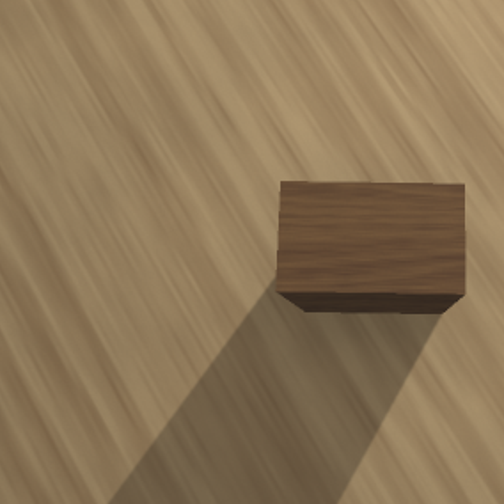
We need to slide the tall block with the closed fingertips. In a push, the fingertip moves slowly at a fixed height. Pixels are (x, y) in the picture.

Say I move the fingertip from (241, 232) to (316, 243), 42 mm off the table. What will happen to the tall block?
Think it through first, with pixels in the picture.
In the picture, it goes mostly right.
The center of mass is at (373, 257). Projected to the push's height, it's at (372, 251).
The push's line passes through the center of mass.
Pushing right, through the center of mass, slides it with almost no turn.
Answer: It slides along with almost no turn.
